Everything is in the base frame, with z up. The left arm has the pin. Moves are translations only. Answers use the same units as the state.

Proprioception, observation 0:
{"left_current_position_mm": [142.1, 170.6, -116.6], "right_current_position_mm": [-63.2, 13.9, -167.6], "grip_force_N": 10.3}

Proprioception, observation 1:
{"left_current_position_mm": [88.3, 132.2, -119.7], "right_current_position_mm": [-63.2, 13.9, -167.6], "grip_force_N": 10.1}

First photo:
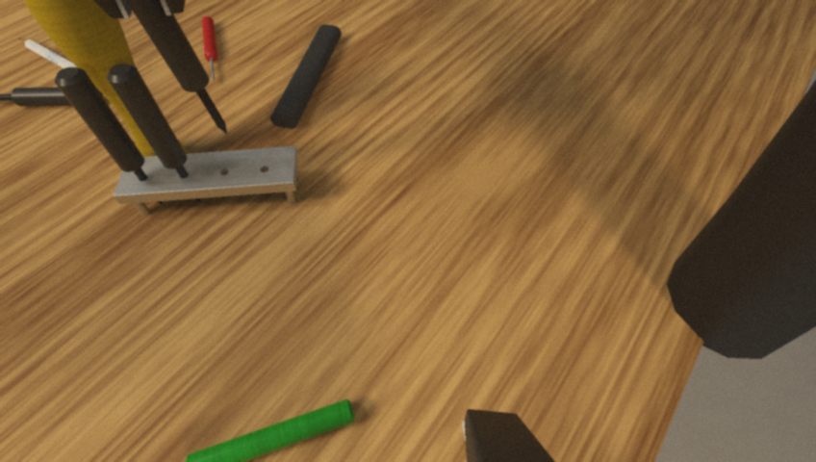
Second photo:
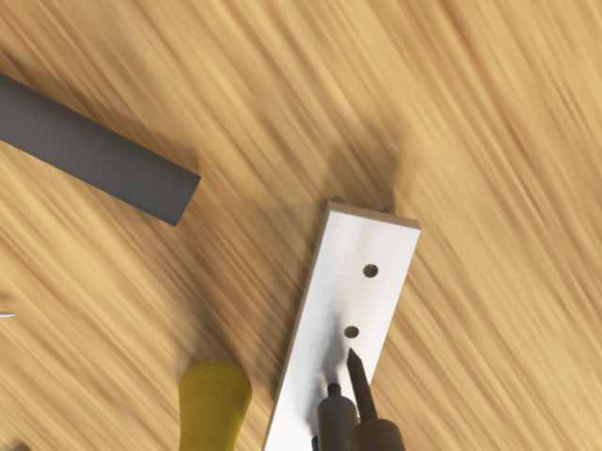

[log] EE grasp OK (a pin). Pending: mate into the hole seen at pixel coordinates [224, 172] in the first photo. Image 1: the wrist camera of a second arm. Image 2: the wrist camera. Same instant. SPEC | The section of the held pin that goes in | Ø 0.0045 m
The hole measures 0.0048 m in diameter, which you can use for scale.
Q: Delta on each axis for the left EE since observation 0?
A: [-53.8, -38.4, -3.1]
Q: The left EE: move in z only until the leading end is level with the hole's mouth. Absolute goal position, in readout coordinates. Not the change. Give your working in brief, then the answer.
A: Now at [88.3, 132.2, -119.7]
Move by [0.0, 0.0, -23.2]
x: 88.3 + 0.0 = 88.3
y: 132.2 + 0.0 = 132.2
z: -119.7 - 23.2 = -142.9
Answer: [88.3, 132.2, -142.9]
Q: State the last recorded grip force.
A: 10.1 N
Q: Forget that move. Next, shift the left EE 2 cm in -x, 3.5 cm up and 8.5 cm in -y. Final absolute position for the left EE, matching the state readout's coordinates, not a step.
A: [68.3, 47.2, -84.7]
